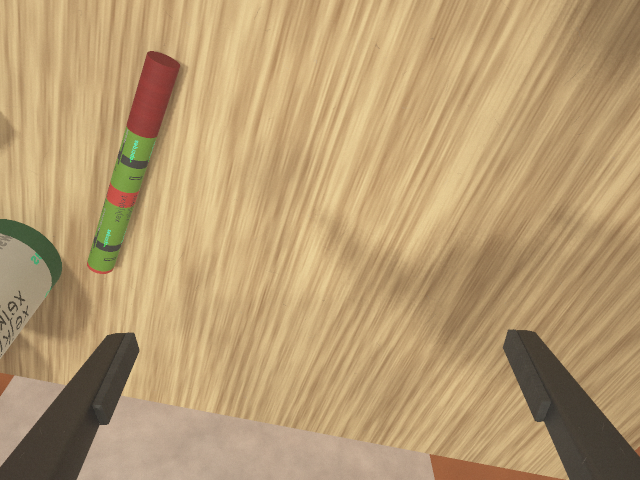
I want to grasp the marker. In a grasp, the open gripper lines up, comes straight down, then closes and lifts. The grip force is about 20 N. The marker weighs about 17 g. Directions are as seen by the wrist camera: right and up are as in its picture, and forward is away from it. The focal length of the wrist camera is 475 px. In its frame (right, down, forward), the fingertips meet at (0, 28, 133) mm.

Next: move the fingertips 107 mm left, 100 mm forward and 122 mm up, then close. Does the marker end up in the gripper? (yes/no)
no

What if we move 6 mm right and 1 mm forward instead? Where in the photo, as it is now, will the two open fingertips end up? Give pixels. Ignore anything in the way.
(159, 339) and (522, 336)

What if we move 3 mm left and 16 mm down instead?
(127, 397) and (494, 394)

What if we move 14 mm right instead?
(186, 340) and (553, 337)

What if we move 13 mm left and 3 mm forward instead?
(97, 338) and (454, 335)

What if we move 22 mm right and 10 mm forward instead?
(224, 333) and (565, 331)

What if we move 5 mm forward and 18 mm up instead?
(143, 276) and (498, 274)

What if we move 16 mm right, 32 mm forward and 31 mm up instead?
(220, 233) and (516, 230)

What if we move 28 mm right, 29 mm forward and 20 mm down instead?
(251, 380) and (552, 378)
